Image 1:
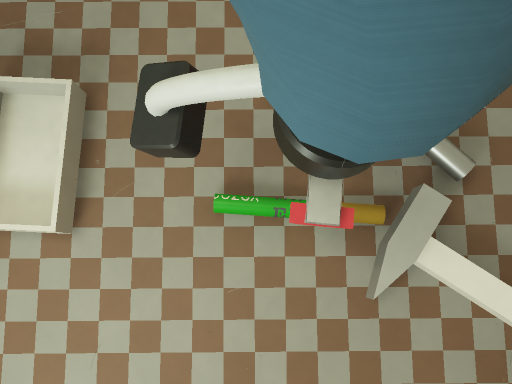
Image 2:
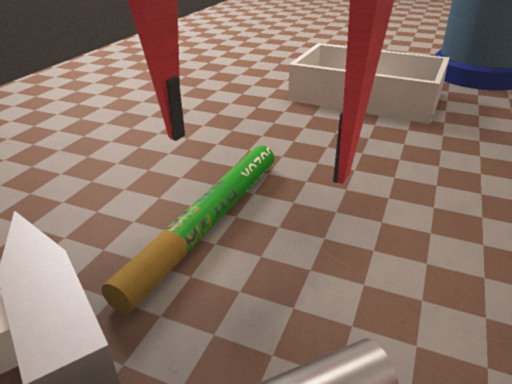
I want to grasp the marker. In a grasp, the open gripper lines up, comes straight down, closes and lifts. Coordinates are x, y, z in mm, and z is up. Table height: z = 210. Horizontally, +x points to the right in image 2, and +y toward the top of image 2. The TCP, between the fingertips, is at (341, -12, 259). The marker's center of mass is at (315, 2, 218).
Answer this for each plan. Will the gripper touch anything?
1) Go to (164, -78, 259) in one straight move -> No.
